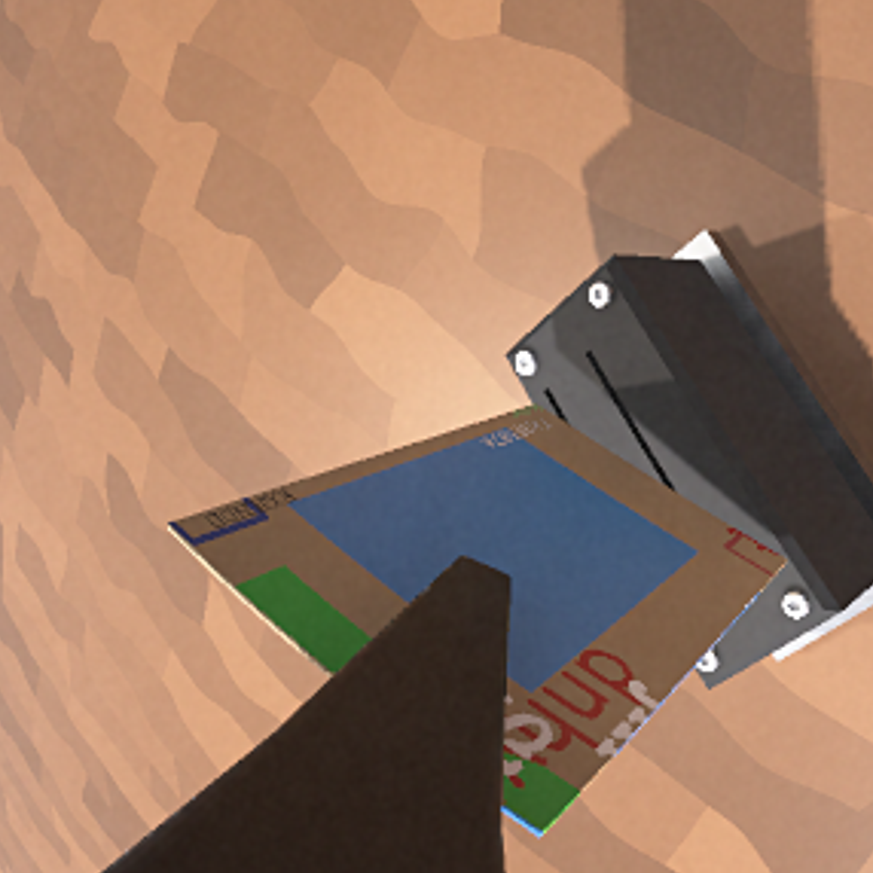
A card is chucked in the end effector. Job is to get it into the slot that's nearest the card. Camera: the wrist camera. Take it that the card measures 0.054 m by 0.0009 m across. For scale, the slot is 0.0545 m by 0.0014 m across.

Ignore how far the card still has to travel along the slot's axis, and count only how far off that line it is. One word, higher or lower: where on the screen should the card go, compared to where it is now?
higher
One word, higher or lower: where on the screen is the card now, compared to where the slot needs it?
lower
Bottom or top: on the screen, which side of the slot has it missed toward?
bottom
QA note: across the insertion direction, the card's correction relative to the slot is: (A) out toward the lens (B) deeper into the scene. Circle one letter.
B
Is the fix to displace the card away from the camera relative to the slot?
Yes
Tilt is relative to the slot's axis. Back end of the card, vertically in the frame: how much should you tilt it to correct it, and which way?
5.8°, up
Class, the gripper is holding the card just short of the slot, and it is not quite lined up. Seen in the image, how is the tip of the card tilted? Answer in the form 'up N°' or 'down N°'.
up 5.8°
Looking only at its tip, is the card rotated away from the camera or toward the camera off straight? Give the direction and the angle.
Away from the camera, 5.6°
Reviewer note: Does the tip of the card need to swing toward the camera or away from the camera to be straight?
The tip needs to swing 5.6° toward the camera.
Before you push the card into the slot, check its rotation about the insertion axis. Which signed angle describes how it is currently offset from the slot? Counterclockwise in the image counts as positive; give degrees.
+25.4°
